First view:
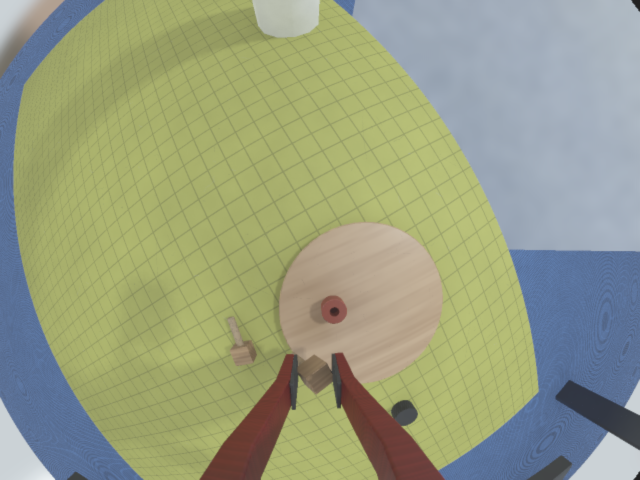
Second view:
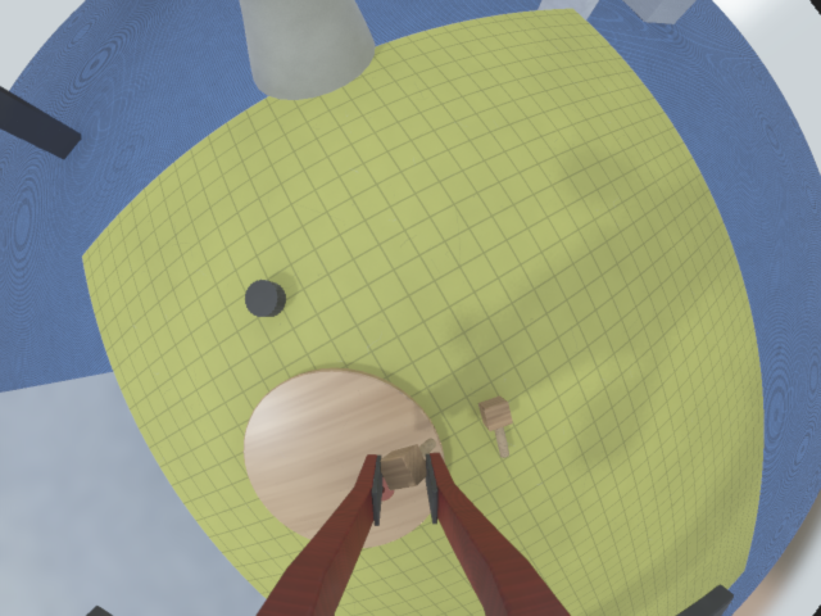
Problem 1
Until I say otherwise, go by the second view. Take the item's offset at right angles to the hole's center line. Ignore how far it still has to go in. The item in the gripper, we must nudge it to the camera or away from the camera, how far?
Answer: Away from the camera, 28 mm.

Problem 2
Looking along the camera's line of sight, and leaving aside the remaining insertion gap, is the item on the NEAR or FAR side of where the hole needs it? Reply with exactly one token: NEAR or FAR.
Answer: NEAR

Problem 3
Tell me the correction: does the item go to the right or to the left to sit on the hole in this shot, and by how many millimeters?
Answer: To the left, 27 millimeters

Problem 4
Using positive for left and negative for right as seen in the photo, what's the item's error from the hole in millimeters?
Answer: -27 mm

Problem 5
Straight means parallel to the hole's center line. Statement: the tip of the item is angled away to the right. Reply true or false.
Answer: true
